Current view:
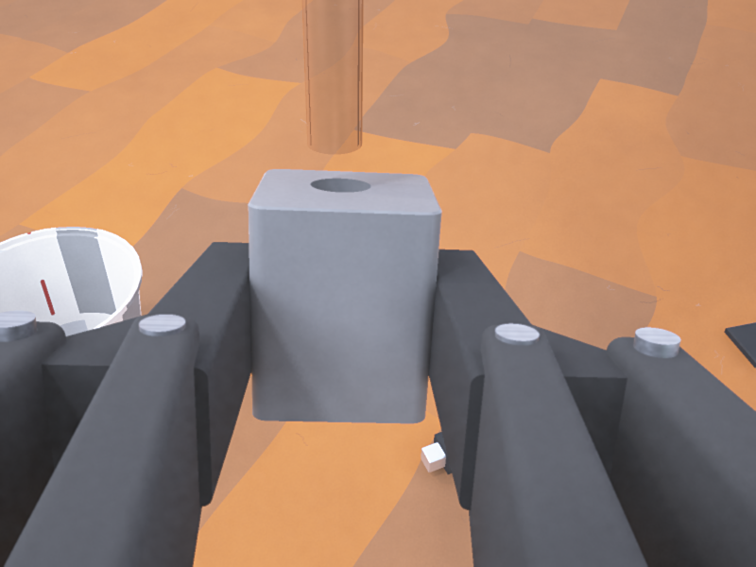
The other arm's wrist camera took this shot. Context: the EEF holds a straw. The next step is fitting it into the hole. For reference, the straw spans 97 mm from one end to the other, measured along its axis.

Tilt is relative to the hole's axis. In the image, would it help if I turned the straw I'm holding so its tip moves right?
No

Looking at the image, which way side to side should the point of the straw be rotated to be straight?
Left

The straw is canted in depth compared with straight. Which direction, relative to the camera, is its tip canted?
Away from the camera

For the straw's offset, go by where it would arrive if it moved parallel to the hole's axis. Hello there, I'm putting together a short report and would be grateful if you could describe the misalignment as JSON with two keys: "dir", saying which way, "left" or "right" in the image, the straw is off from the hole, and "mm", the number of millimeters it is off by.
{"dir": "left", "mm": 1.1}

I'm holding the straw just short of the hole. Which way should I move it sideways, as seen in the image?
Right.

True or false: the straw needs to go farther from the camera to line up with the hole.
True

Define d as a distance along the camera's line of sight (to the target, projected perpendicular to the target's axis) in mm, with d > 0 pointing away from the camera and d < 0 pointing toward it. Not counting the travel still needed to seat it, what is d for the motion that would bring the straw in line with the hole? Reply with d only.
1.5
